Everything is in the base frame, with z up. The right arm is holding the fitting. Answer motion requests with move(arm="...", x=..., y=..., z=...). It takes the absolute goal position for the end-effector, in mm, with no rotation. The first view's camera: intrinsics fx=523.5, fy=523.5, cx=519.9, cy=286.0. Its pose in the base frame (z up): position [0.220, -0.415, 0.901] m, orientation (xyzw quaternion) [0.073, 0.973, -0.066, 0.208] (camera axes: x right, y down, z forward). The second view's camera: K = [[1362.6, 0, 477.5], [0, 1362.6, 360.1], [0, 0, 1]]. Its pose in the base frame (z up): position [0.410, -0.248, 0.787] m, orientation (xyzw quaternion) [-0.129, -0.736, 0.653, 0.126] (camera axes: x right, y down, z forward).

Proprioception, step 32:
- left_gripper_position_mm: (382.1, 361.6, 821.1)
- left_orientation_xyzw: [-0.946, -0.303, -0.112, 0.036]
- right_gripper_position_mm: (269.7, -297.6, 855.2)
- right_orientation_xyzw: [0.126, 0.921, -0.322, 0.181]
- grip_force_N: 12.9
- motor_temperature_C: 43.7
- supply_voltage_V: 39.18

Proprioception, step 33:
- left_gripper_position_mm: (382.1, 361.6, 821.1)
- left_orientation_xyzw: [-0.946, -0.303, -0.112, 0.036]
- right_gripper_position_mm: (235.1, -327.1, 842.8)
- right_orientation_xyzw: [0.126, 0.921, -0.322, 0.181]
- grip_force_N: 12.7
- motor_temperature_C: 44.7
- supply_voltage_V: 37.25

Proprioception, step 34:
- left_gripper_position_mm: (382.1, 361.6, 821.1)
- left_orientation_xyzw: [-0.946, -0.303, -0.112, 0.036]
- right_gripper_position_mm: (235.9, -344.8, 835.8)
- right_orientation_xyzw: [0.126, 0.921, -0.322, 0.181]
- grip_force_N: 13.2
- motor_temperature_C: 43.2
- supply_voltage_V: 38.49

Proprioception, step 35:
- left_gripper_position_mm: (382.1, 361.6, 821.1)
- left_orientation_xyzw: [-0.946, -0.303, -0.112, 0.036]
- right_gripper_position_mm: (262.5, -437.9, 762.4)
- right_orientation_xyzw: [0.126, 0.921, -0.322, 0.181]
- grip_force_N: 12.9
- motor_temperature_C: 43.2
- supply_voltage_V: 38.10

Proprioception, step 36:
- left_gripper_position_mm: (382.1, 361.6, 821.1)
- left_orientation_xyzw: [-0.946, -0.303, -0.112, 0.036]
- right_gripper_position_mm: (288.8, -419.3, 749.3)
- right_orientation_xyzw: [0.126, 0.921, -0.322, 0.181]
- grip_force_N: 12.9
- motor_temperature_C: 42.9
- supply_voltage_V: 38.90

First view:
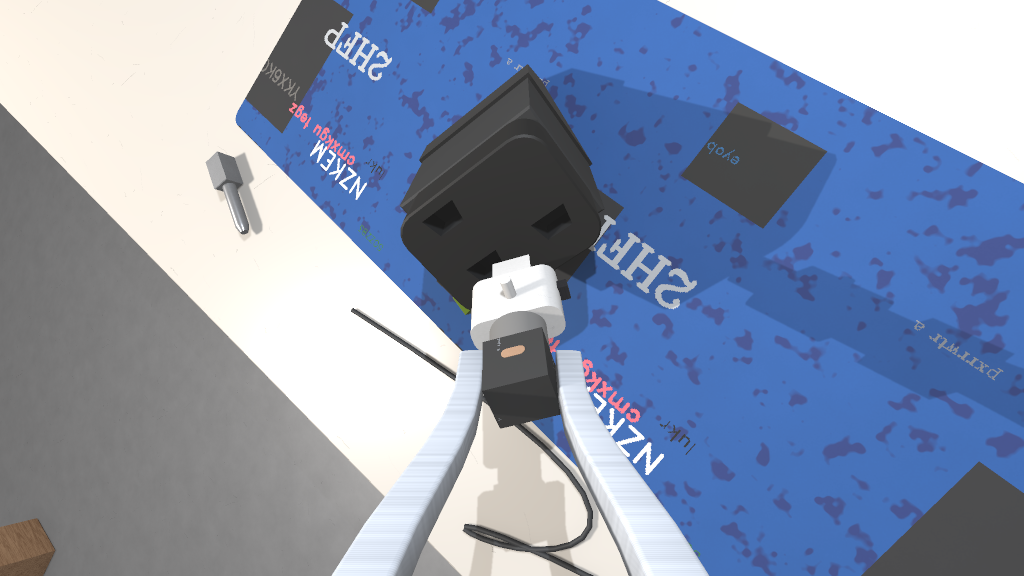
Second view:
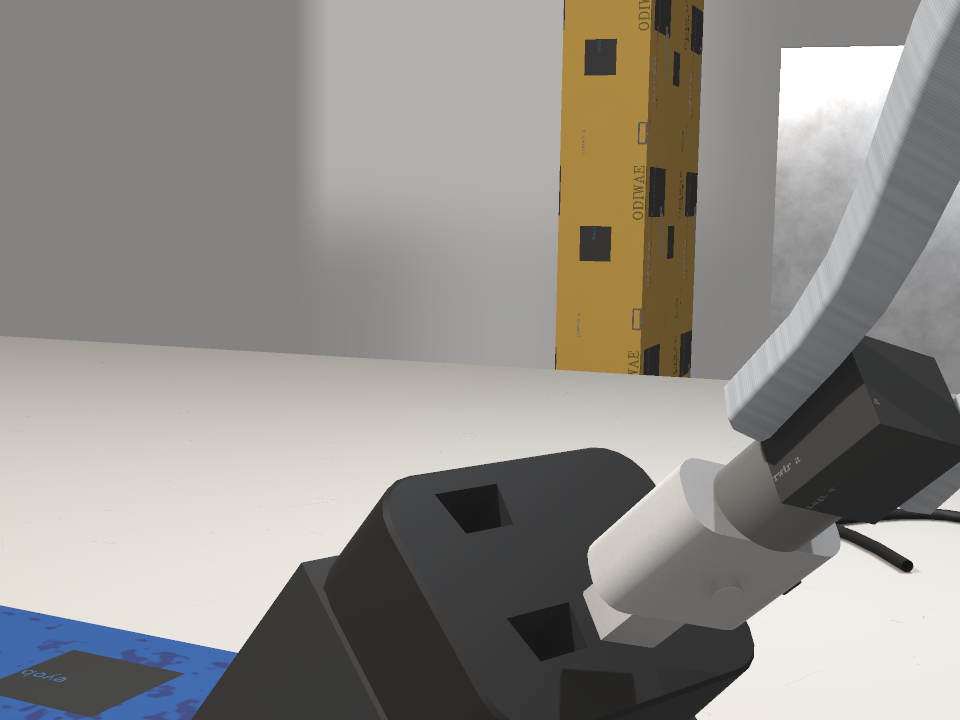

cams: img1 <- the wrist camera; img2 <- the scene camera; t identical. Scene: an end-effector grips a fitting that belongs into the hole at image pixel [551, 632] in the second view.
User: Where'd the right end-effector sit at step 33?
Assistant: (235.1, -327.1, 842.8)
